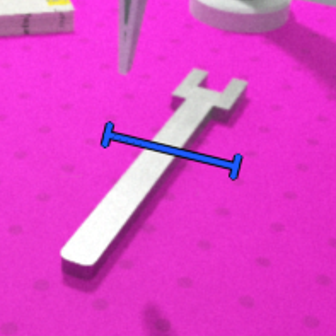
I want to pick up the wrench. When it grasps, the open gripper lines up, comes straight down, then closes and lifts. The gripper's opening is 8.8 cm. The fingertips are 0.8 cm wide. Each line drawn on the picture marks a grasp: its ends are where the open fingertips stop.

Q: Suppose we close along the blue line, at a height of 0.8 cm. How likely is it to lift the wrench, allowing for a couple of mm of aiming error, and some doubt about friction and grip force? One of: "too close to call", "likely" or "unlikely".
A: likely
